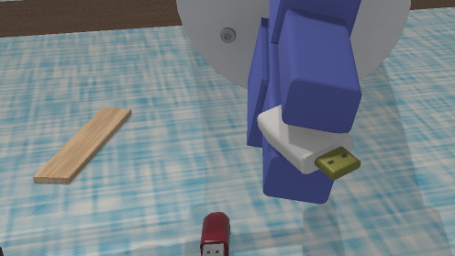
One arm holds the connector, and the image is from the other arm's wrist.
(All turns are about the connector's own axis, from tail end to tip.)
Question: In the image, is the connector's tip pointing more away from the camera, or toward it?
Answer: Toward
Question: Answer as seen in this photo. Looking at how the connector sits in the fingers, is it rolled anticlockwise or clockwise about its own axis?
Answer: Anticlockwise
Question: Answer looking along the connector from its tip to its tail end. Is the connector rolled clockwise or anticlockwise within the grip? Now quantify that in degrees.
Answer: 17° anticlockwise
